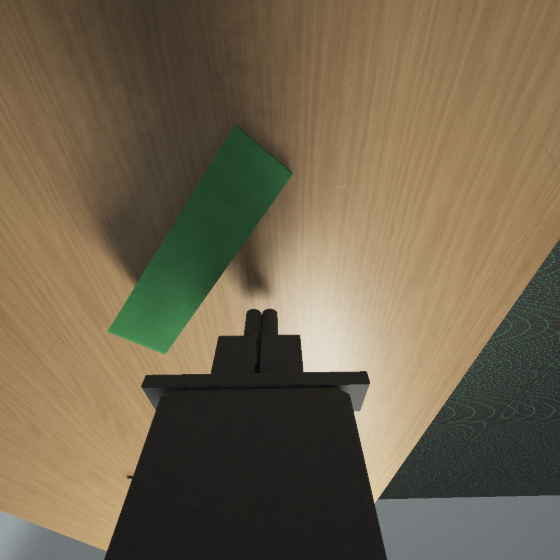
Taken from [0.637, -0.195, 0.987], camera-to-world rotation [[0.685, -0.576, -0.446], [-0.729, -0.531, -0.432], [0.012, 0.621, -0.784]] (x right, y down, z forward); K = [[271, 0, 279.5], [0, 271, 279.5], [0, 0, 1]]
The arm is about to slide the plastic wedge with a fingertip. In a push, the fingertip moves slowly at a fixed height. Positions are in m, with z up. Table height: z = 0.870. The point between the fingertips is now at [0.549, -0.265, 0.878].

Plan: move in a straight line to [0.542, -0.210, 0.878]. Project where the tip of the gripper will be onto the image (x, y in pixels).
[168, 269]

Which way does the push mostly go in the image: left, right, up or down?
left

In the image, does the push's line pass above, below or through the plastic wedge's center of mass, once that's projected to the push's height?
Below it

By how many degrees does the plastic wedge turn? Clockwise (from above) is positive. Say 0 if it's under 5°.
35
